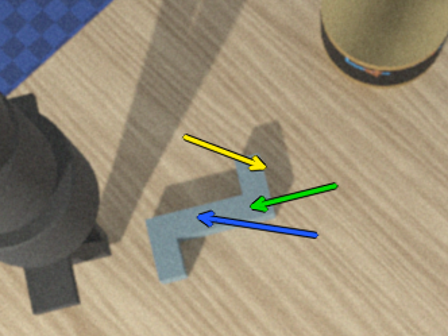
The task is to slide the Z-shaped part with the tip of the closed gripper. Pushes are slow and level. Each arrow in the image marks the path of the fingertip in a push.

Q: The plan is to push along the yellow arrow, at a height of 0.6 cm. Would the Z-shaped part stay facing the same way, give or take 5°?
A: No.
